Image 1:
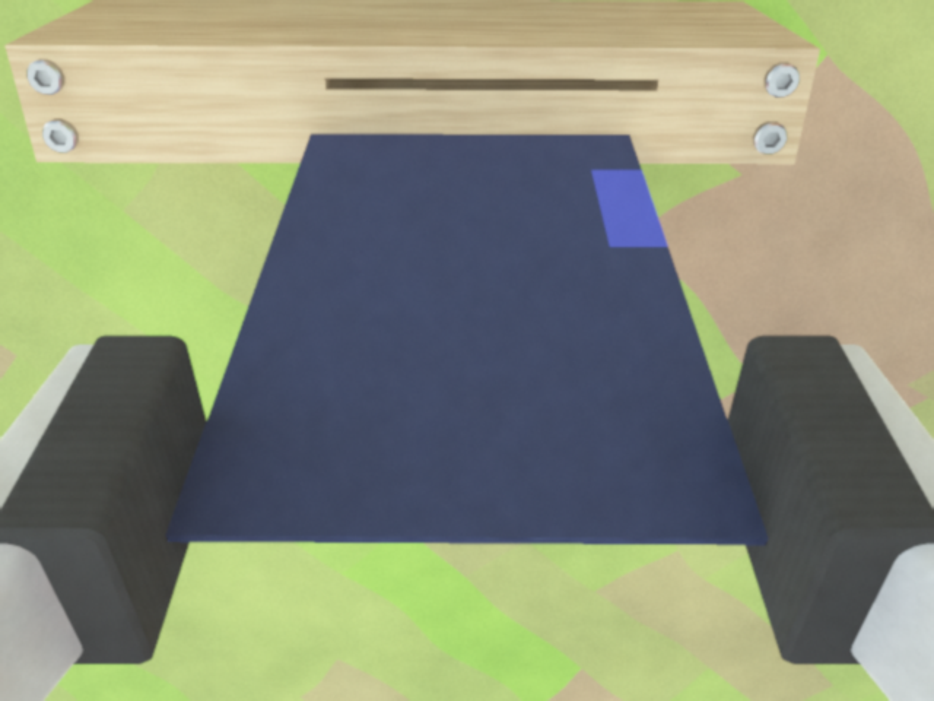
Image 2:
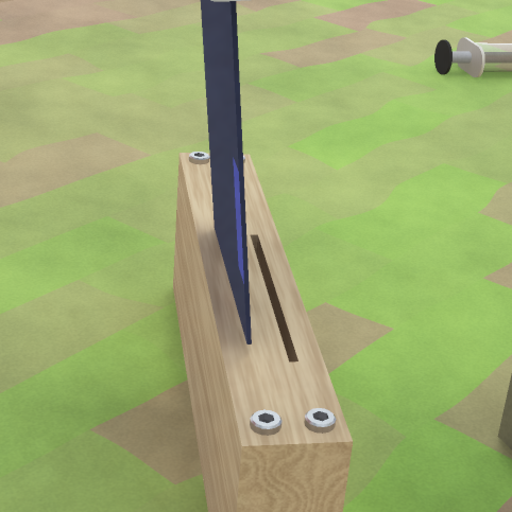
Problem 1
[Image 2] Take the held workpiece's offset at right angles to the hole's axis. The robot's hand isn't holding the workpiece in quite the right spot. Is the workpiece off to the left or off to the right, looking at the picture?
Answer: It's off to the left.

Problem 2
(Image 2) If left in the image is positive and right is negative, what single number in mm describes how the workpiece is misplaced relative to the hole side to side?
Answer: +9 mm

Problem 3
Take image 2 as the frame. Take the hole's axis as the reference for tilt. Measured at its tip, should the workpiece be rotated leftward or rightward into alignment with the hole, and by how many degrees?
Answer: Leftward, 6°

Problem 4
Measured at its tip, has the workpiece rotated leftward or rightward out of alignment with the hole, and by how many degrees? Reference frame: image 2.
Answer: Rightward, 6°

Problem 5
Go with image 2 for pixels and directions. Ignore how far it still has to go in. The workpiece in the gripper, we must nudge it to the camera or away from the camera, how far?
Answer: To the camera, 2 mm.

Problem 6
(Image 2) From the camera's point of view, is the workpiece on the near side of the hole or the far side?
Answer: The far side.

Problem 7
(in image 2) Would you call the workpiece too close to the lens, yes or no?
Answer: No
